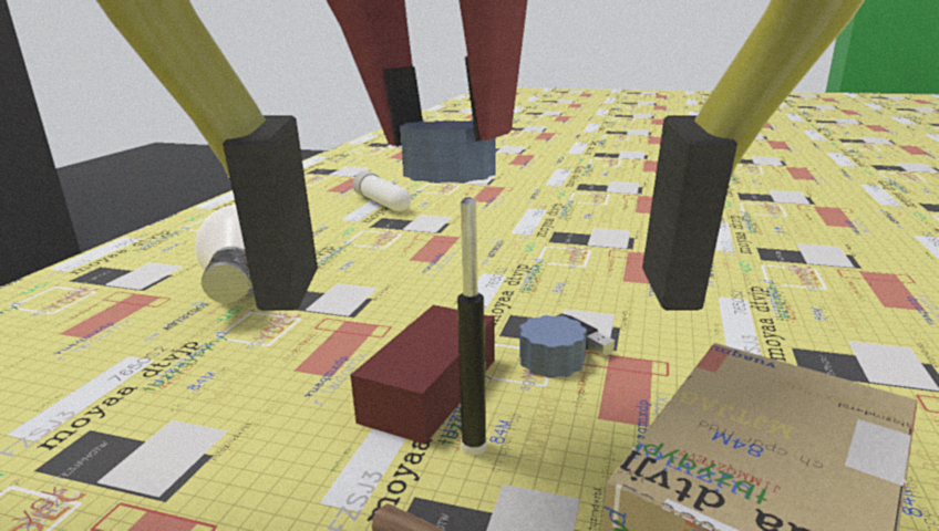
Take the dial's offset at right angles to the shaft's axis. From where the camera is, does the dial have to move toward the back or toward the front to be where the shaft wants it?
front
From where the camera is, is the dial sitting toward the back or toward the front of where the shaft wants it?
back
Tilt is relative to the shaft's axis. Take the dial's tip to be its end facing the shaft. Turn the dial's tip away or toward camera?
away
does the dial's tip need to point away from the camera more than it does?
yes
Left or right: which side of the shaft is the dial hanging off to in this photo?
left
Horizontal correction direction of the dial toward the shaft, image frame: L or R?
R
